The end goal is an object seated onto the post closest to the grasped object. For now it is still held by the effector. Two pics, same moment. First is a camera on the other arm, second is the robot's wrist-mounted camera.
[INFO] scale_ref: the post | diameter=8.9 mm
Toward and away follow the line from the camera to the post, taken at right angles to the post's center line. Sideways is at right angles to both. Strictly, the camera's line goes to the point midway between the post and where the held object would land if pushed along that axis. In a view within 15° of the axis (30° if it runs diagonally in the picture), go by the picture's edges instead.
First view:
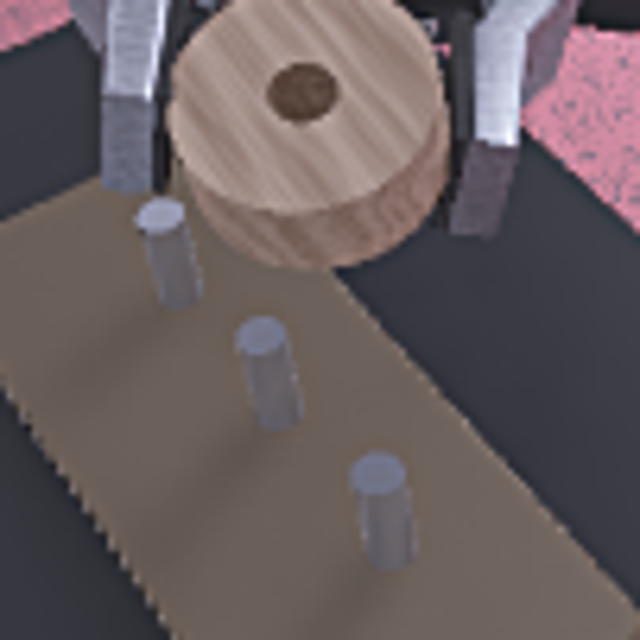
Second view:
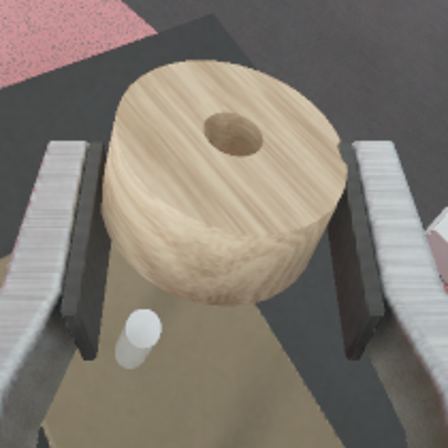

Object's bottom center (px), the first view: (321, 156)
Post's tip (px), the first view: (377, 473)
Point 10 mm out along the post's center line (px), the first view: (370, 435)
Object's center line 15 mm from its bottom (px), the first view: (304, 95)
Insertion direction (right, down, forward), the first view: [0.06, 0.69, 0.72]
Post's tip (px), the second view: (143, 328)
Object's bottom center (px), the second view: (209, 203)
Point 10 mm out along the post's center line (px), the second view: (150, 316)
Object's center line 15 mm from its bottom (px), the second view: (232, 137)
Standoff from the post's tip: 71 mm
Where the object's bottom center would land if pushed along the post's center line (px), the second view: (141, 326)
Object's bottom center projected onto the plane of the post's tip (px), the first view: (380, 475)

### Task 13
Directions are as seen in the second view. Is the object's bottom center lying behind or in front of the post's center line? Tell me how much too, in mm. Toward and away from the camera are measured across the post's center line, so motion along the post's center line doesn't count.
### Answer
0 mm

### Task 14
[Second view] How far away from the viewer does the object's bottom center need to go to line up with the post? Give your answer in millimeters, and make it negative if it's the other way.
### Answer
0

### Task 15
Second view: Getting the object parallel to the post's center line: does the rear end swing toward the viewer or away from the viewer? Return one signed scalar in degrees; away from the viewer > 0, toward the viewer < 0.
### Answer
-14
